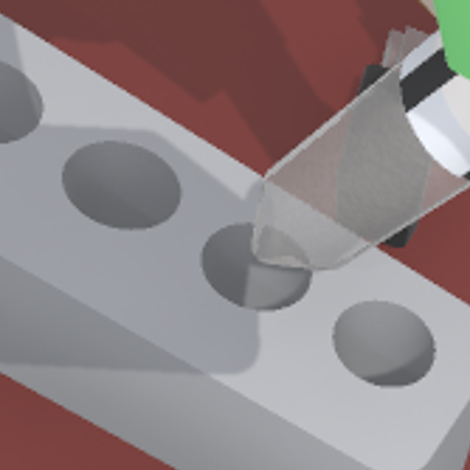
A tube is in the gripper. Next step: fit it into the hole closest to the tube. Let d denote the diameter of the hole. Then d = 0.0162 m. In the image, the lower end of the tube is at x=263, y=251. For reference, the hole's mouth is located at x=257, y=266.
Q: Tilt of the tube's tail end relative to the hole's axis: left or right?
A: right

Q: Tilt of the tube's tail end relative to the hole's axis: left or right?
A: right

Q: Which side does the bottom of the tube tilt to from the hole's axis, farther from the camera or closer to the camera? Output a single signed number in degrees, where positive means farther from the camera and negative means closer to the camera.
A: +13

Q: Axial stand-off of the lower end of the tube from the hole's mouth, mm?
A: 4 mm

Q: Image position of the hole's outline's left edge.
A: x=201, y=261

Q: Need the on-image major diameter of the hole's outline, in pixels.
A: 113 px

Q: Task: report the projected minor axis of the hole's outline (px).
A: 84 px

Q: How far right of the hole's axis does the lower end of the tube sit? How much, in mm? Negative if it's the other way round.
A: +1

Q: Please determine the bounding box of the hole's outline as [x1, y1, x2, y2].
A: [201, 223, 311, 310]

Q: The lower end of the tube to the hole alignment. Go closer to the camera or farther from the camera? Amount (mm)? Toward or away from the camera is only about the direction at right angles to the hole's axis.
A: farther, 1 mm

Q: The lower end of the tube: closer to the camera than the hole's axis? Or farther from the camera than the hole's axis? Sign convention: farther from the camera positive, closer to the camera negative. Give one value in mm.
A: -1

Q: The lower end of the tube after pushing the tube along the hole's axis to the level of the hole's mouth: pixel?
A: x=264, y=269

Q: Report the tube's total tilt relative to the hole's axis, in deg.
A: 32°
